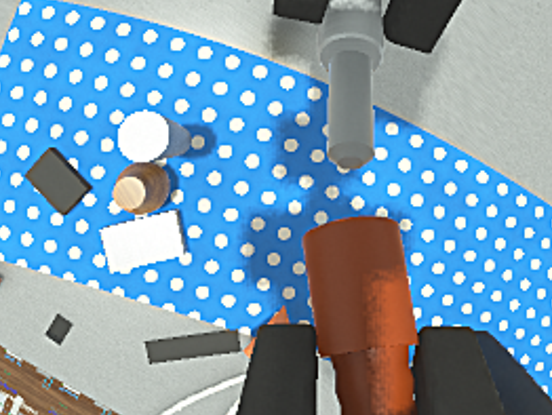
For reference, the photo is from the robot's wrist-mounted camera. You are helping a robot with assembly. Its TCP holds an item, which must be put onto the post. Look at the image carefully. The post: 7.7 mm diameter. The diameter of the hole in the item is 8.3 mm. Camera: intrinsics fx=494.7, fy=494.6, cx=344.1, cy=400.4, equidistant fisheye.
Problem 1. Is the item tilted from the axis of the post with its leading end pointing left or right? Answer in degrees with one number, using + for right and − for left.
-9

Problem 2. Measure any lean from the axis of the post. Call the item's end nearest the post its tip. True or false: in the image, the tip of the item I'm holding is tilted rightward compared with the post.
False

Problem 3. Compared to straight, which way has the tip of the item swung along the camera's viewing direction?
Toward the camera

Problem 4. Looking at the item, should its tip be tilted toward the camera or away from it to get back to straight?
away

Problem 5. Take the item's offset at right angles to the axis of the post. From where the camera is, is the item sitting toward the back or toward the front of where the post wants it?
back

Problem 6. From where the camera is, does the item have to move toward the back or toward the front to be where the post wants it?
front

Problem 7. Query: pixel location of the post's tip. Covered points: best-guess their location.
(350, 163)

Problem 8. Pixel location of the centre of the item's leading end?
(350, 231)

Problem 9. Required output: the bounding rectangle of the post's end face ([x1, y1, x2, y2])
[337, 156, 363, 169]

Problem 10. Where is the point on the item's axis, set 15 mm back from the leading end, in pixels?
(365, 326)

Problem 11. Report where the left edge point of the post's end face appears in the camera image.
(337, 163)

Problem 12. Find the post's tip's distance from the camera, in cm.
8.2 cm

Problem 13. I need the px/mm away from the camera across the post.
3.2

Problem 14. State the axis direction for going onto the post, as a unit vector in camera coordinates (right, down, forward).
[0.00, -1.00, 0.08]

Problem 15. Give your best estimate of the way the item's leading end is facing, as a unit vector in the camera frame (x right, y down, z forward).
[-0.15, -0.99, -0.06]

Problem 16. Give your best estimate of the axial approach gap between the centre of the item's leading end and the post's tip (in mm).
12 mm

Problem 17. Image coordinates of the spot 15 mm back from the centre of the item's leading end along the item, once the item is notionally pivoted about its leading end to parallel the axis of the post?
(350, 324)

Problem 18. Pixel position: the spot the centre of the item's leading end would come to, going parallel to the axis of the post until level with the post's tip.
(350, 168)

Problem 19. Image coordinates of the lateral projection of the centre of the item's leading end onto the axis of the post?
(350, 227)

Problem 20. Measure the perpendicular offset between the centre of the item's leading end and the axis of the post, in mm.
2 mm
